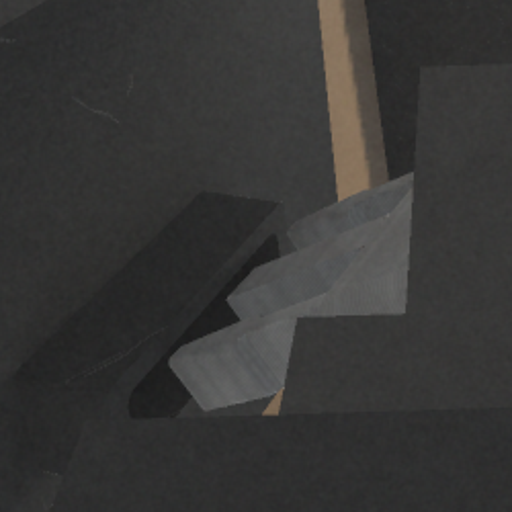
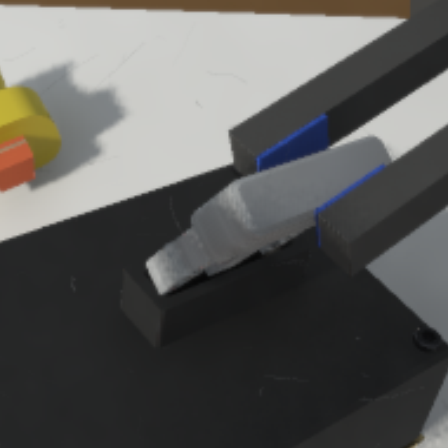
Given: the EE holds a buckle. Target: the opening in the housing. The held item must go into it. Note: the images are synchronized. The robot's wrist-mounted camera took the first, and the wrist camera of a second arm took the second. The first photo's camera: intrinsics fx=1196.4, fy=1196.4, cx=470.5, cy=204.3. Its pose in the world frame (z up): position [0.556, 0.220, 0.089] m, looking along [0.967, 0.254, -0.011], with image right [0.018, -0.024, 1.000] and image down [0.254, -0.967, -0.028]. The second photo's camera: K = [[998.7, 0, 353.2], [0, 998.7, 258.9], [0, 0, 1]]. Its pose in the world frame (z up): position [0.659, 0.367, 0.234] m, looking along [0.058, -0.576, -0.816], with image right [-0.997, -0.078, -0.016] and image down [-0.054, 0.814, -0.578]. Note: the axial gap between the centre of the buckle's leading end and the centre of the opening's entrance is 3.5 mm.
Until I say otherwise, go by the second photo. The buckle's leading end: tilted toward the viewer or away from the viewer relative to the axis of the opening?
away
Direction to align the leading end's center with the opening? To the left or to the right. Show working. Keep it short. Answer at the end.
Leading end at (212, 255), opening at (222, 256)
Gap along the axis ≈ 3.5 mm
Pushed straight in, it lands at (210, 267)
Its miss has a component of 10.1 px to the left
Scale that way ≈ 4.63 px/mm
Offset = 10.1 / 4.63 = 2.2 mm
Answer: right
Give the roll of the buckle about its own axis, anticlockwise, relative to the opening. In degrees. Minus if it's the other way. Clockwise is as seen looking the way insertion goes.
1
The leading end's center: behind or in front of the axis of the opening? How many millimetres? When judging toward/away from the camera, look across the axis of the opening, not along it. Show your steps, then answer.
The second photo: leading end at (212, 255), opening at (222, 256)
The first photo: leading end at (255, 308), opening at (213, 334)
Let g be the gap along the axis, d the offset away from the second photo's camera, and s the offset to the right in the second photo
s ≈ -2.2 mm
In the second photo it looks -0.2 mm out along the axis: 0.74 g + 0.67 d = -0.2
In the first photo it looks -4.0 mm across the axis (down is positive): 1.0 d - 0.05 s = -4.0
Solving: g = 3.5 mm, d = -4.1 mm
Answer: 4.1 mm in front
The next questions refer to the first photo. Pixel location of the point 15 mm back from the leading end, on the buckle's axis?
(342, 276)
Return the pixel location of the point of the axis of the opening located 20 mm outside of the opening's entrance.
(365, 363)
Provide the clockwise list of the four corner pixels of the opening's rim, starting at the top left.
(276, 228), (283, 284), (140, 460), (125, 397)
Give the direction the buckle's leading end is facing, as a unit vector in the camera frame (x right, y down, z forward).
[-0.78, 0.30, 0.56]
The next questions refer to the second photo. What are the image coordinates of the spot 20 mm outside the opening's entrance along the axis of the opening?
(236, 186)
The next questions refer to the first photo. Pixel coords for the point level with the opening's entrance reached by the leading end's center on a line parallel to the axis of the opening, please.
(229, 304)
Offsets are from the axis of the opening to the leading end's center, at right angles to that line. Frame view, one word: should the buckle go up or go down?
down
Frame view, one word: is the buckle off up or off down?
up
